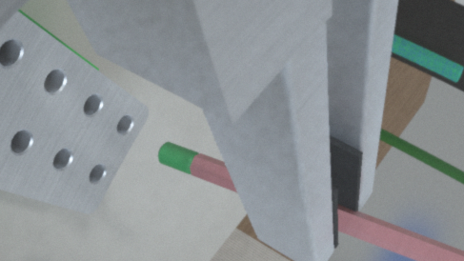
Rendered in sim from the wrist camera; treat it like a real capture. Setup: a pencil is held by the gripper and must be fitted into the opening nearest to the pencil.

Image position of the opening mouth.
[55, 81]

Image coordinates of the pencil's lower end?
[162, 151]

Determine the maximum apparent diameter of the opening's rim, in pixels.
25 px

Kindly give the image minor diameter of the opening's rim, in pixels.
17 px

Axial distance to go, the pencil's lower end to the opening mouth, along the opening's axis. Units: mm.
61 mm

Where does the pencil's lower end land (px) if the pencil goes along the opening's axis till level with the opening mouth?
[61, 89]

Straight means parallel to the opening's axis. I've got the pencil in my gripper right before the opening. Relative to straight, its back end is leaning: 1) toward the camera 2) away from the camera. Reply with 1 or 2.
2

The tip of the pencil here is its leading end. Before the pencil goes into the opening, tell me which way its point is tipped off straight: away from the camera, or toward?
Toward

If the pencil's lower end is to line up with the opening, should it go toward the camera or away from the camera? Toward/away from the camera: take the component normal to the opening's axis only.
Toward

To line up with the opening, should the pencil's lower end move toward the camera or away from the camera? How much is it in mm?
Toward, 5 mm

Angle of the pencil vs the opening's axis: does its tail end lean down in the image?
No

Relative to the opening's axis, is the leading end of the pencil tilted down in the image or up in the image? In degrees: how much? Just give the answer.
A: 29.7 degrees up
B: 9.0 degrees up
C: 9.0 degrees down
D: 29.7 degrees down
C
